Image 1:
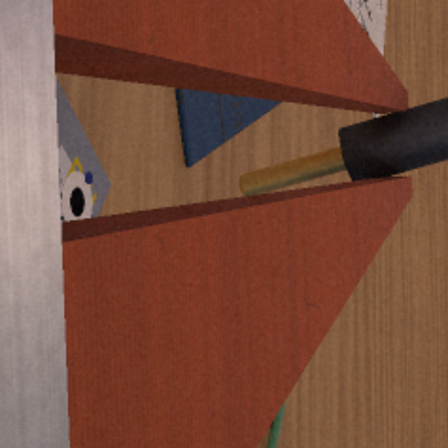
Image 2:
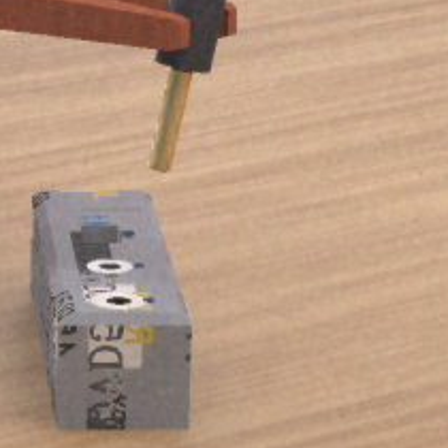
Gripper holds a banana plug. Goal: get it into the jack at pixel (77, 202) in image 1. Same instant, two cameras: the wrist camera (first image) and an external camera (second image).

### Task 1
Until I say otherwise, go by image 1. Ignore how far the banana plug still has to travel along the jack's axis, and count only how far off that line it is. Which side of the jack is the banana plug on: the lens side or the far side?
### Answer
the far side
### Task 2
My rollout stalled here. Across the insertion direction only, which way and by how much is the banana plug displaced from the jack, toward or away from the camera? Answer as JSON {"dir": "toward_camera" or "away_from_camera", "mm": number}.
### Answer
{"dir": "away_from_camera", "mm": 7.2}
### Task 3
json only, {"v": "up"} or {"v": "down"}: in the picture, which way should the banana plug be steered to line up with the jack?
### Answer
{"v": "down"}
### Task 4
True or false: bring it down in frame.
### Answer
True
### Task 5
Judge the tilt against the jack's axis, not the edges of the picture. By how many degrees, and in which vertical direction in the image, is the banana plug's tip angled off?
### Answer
13° down
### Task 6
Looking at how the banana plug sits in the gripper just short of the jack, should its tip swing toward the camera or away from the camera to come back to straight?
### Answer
Its tip should swing 3° away from the camera.
